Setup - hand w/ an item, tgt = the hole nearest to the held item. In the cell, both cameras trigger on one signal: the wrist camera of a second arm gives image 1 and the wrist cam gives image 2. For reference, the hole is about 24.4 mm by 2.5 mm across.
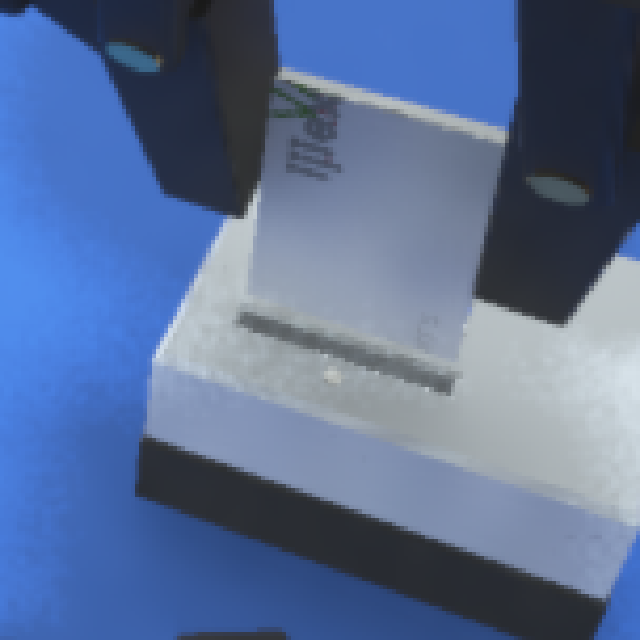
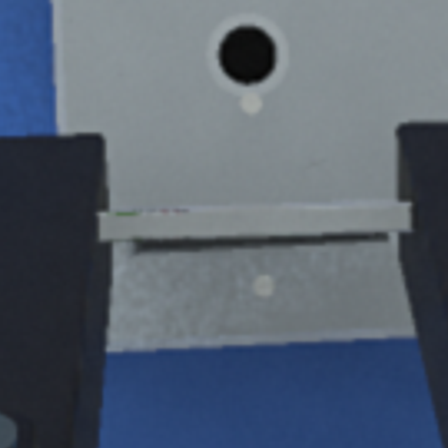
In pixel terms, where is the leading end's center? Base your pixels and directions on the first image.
(351, 322)
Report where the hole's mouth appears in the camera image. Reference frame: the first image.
(345, 348)
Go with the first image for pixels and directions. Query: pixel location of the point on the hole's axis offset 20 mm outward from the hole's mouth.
(372, 223)
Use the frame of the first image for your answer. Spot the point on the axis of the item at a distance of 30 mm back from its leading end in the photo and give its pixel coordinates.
(391, 120)
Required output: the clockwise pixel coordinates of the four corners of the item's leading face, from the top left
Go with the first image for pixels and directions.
(252, 282), (460, 350), (455, 364), (246, 294)
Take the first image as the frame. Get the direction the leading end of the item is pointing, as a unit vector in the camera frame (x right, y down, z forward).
[0.03, 0.70, 0.72]
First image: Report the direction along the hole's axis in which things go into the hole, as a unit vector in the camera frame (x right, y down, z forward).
[0.02, 0.69, 0.72]
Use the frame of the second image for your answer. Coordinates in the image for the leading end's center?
(257, 215)
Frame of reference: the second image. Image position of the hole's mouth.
(260, 234)
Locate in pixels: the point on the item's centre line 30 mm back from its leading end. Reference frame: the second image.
(253, 222)
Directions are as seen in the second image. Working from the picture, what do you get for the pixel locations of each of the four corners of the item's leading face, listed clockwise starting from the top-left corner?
(130, 208), (384, 199), (386, 223), (131, 231)
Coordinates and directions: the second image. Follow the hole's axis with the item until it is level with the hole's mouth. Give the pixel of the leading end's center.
(257, 215)
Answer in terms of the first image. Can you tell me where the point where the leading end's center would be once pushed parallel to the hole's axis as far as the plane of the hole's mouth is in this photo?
(348, 336)
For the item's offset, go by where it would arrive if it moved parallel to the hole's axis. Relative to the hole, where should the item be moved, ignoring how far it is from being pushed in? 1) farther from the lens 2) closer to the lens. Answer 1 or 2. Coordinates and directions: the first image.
2
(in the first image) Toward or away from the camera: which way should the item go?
Toward the camera
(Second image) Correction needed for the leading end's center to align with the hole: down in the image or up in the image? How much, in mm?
down, 1.8 mm
